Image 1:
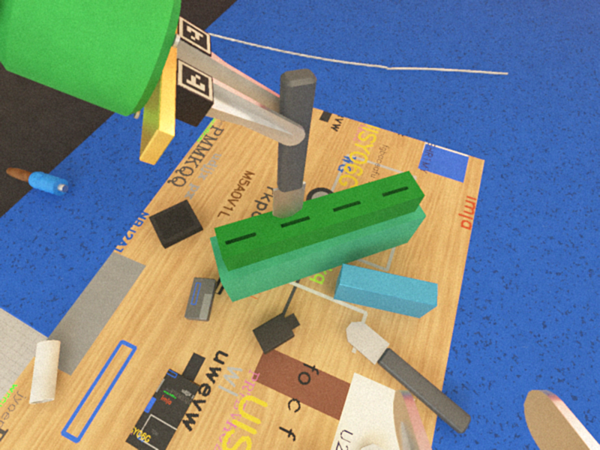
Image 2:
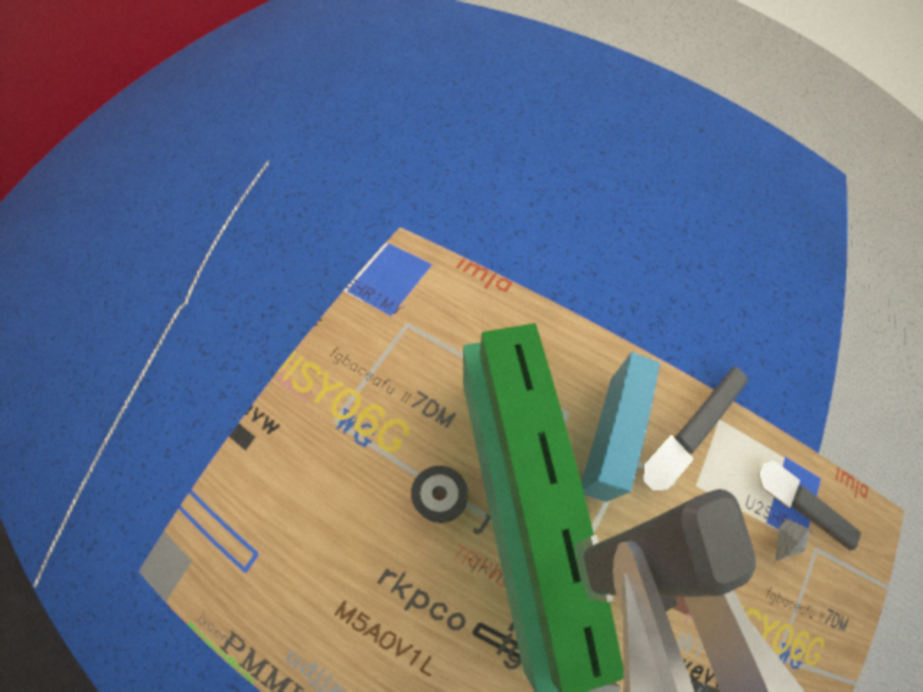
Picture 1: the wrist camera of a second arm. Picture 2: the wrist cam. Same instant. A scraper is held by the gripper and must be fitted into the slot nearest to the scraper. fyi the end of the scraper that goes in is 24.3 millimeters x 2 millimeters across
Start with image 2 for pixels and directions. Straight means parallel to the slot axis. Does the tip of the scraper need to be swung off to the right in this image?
No.

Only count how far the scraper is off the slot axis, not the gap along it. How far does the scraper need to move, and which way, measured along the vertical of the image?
7.2 mm toward the top

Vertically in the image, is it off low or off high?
Low

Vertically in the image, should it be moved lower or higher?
Higher

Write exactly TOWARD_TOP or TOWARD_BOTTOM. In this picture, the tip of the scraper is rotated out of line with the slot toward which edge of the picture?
TOWARD_BOTTOM

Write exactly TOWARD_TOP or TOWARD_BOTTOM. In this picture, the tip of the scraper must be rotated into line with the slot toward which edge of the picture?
TOWARD_TOP

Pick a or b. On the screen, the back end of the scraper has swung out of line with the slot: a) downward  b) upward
b

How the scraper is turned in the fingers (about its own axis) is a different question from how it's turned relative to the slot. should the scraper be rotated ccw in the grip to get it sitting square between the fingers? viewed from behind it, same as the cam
no

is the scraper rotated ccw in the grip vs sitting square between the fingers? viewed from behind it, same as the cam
yes
